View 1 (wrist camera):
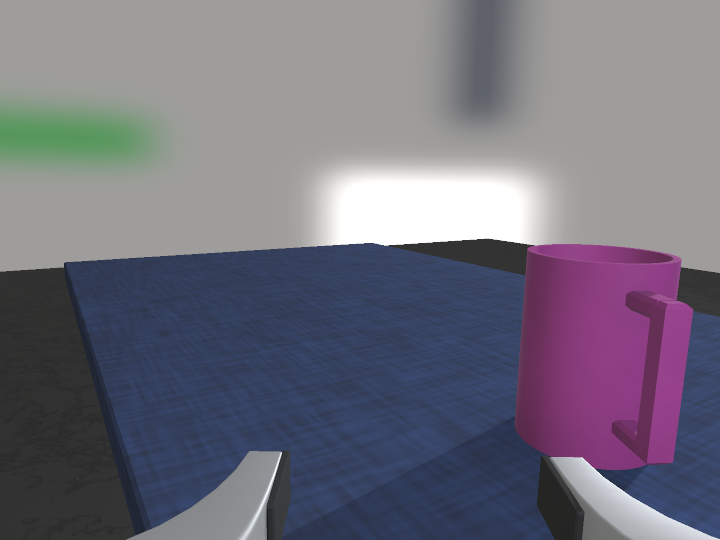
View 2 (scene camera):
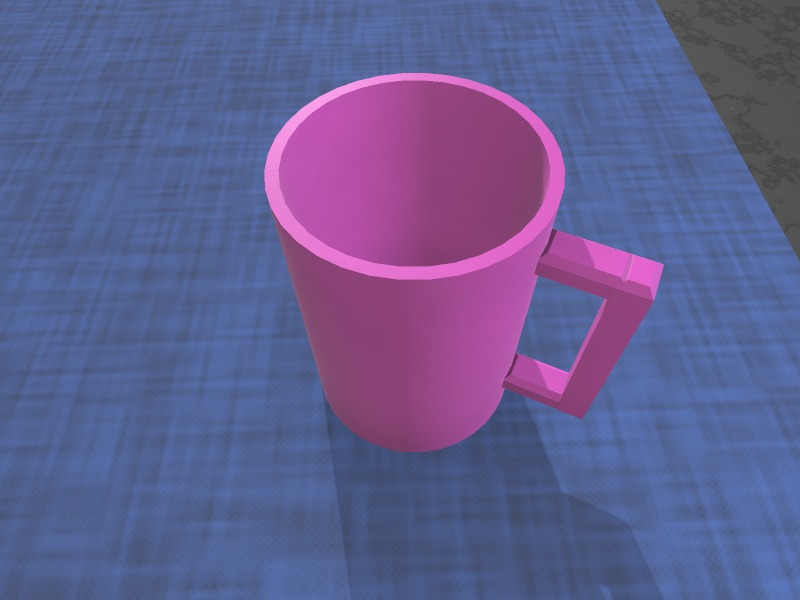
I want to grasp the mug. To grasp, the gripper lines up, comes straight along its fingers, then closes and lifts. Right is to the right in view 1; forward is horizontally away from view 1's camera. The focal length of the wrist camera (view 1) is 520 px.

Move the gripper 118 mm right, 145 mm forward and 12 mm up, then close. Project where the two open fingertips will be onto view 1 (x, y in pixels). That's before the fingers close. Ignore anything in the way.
[589, 273] and [690, 275]

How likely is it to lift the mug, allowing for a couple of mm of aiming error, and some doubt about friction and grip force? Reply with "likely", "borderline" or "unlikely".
borderline

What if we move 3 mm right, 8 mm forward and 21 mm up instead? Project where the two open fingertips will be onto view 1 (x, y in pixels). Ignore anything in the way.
[309, 351] and [546, 356]

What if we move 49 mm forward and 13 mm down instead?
[313, 419] and [476, 422]
